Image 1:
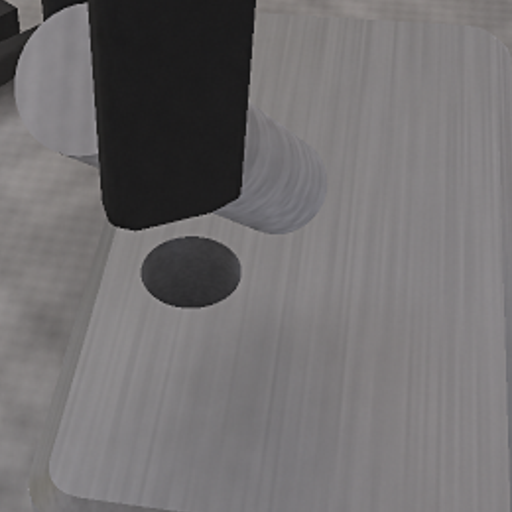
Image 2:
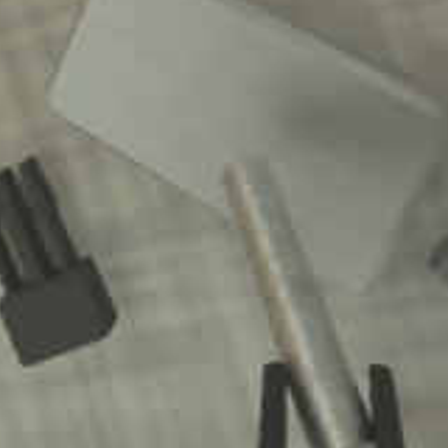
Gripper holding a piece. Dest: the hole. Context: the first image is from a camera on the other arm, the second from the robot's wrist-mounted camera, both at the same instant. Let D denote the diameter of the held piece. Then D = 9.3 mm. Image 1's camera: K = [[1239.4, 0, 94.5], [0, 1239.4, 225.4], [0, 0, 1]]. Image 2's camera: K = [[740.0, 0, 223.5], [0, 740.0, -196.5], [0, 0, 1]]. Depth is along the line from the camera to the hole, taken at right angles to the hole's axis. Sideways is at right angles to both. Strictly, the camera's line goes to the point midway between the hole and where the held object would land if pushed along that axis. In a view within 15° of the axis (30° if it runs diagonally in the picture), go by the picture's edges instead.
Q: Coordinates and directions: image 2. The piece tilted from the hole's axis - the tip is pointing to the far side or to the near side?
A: Near side

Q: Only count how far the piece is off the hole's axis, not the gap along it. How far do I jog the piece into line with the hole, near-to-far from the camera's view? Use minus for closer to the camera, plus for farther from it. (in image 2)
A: +8.1 mm

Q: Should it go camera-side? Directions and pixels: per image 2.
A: No.

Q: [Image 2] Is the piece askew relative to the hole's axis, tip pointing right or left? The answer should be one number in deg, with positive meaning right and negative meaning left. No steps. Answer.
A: -41.2

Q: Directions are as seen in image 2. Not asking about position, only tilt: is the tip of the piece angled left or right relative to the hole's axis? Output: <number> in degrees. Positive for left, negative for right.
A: 41.2
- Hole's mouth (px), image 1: (191, 271)
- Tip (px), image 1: (277, 184)
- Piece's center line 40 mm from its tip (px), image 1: (113, 95)
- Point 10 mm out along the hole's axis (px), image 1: (189, 197)
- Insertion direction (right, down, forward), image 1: [0.07, 0.72, 0.69]
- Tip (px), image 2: (245, 172)
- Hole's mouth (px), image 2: (248, 183)
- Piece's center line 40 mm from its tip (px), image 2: (335, 422)
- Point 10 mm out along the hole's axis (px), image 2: (235, 208)
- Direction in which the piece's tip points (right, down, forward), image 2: [-0.28, -0.44, 0.85]
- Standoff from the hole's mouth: 11.9 mm
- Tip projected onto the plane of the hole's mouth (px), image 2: (260, 145)
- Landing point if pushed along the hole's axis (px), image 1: (273, 273)

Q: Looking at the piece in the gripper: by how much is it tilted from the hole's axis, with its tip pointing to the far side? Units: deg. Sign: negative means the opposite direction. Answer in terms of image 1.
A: 40.0

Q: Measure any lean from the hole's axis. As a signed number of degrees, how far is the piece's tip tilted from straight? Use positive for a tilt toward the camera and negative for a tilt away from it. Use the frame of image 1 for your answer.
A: -40.0°
